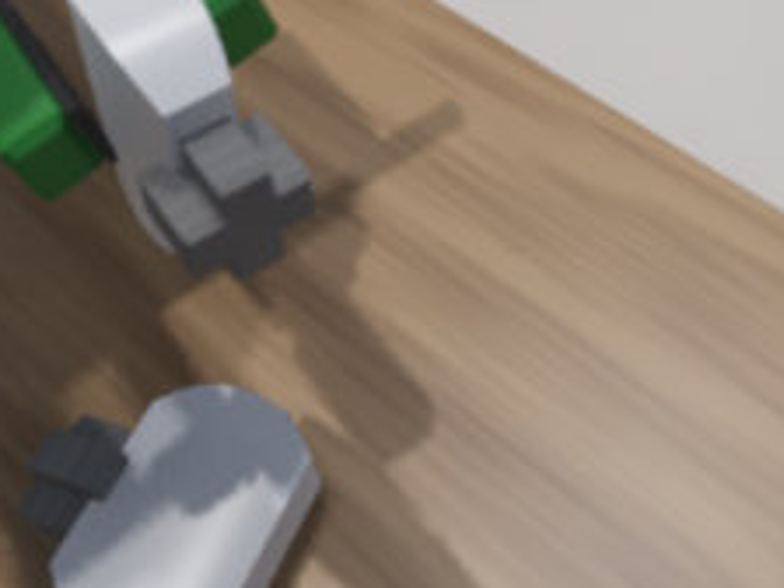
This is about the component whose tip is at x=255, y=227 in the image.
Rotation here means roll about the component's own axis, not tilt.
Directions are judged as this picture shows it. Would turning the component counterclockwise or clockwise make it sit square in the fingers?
counterclockwise
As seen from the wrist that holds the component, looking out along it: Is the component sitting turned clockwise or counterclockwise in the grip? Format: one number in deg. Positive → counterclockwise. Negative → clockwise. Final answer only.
17
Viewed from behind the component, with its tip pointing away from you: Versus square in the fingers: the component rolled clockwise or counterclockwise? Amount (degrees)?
17° counterclockwise
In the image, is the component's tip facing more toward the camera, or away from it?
toward
